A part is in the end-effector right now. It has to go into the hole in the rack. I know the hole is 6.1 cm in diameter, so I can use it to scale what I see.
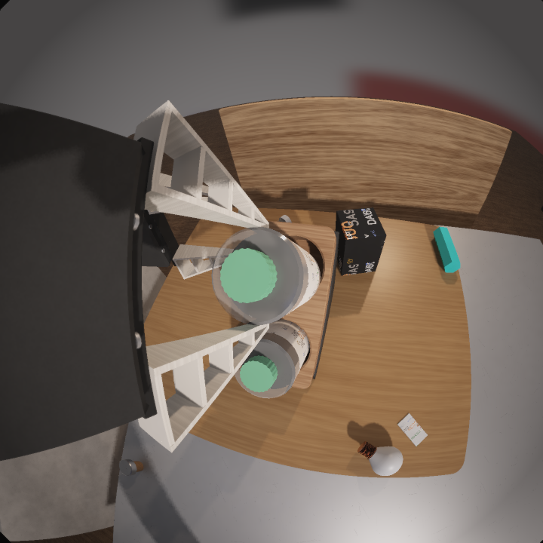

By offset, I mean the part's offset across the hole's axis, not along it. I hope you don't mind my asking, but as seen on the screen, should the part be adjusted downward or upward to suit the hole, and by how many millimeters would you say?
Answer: Upward, 10 mm
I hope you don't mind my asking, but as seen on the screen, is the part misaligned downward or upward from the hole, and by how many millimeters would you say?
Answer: Downward, 10 mm
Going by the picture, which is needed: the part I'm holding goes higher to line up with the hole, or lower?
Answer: higher
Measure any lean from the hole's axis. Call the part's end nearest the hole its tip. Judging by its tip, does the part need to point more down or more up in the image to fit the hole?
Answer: up
